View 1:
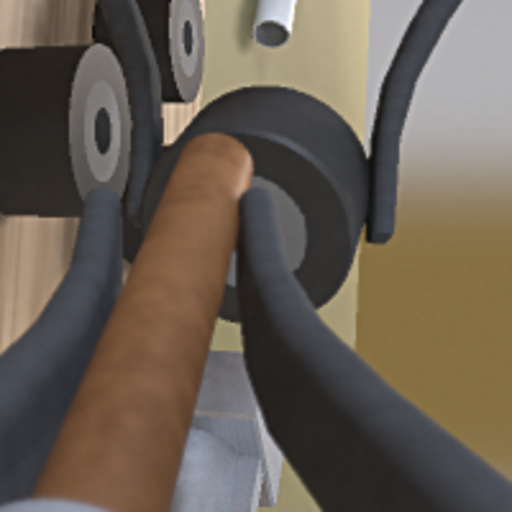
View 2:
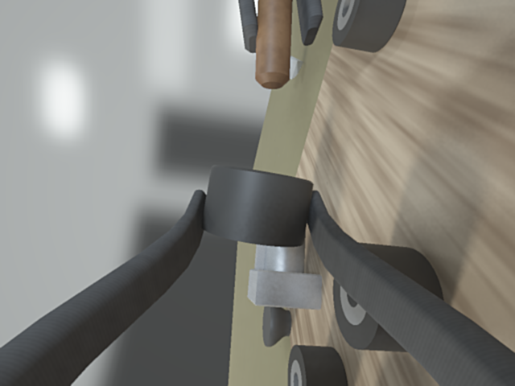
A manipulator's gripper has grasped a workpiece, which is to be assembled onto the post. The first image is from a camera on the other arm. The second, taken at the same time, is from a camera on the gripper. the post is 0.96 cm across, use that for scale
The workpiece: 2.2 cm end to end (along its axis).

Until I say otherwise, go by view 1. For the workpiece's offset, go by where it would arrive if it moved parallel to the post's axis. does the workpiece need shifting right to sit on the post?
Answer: no
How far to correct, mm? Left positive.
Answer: 6 mm
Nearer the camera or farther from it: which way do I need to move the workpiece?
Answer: Nearer the camera.
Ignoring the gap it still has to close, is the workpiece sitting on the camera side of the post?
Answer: No
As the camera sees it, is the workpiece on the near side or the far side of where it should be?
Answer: the far side
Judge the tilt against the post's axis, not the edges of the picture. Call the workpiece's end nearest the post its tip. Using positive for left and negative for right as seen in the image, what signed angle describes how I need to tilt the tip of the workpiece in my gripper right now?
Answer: -7°
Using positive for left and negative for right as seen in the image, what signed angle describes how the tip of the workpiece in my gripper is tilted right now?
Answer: 7°
